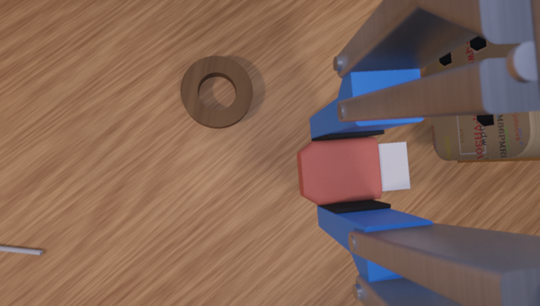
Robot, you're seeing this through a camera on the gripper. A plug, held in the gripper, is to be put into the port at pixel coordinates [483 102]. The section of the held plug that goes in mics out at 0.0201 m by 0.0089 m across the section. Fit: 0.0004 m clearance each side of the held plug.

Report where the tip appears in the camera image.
(403, 165)
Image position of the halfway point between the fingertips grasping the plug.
(337, 169)
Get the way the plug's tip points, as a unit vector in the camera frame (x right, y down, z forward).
[0.99, -0.08, 0.12]
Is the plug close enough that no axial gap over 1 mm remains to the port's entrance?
No
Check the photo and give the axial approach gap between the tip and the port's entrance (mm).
35.5 mm
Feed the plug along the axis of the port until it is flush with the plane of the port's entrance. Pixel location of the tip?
(475, 159)
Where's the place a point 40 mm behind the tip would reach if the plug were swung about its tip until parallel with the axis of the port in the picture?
(316, 171)
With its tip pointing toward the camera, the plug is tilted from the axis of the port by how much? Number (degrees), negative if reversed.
1
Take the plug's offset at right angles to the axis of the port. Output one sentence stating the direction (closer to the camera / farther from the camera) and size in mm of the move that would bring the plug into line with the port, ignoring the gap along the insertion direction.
Move it 6.1 mm closer to the camera.
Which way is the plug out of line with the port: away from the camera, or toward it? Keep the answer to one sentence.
It is out of line away from the camera.
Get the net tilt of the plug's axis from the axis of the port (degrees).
2°
